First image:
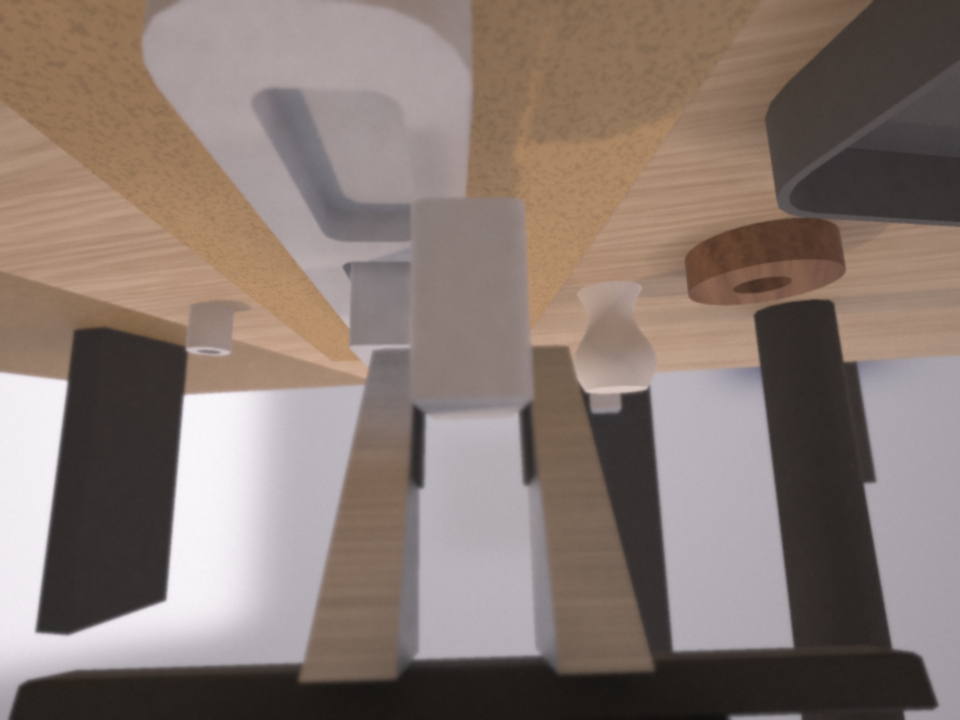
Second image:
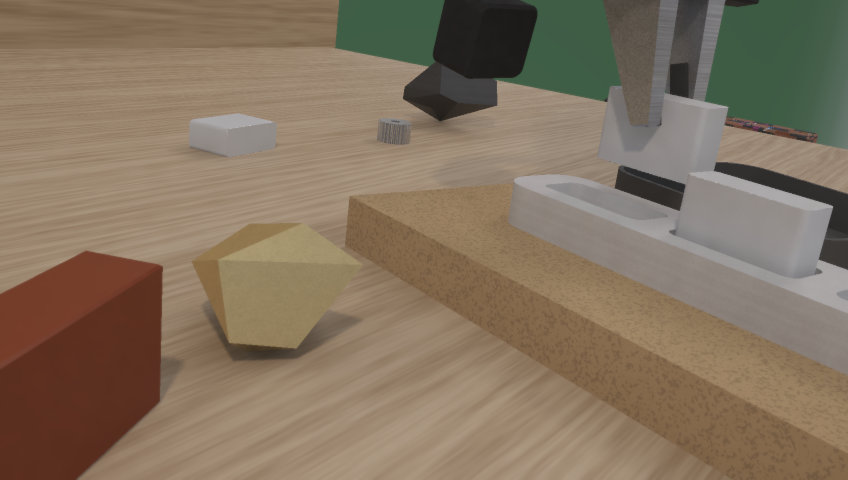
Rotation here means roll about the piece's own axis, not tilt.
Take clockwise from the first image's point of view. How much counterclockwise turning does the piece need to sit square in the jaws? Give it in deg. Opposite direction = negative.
0

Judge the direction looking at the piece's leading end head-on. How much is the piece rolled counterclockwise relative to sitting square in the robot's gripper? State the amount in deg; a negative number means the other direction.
0
